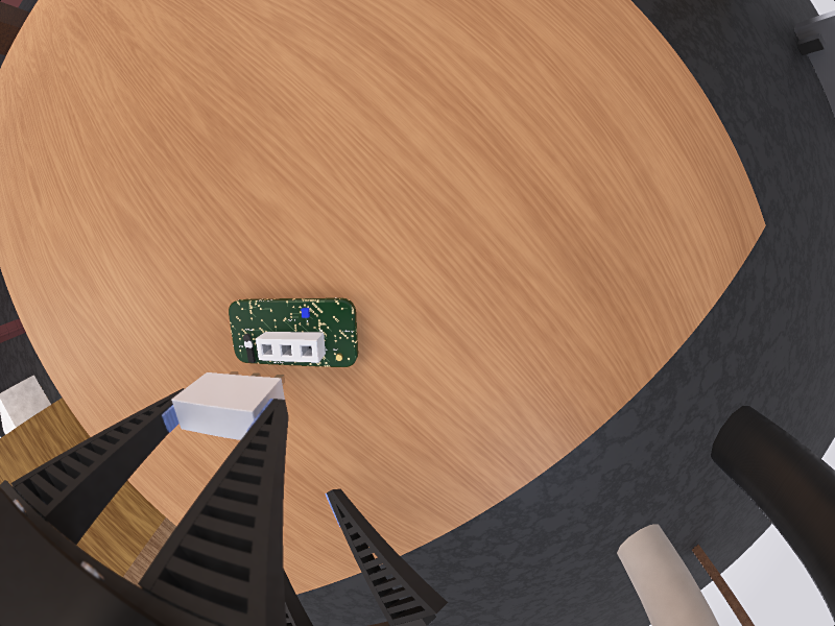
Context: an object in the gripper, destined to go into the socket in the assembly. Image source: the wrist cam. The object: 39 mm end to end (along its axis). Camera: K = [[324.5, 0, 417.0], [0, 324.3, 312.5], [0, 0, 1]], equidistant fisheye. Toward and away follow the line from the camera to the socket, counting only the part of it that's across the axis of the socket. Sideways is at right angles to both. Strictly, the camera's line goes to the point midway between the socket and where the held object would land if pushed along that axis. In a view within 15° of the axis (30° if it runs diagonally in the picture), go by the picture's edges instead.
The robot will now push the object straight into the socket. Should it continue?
Yes. It's lined up and straight, so slide it straight in.
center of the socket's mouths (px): (286, 350)
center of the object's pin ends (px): (257, 376)
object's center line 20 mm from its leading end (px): (236, 397)
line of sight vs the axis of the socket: 31°
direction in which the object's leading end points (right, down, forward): [0.00, -0.24, 0.97]
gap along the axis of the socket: 35 mm
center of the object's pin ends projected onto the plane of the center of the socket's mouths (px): (285, 350)
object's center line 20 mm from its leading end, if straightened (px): (236, 397)
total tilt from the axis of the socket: 0°
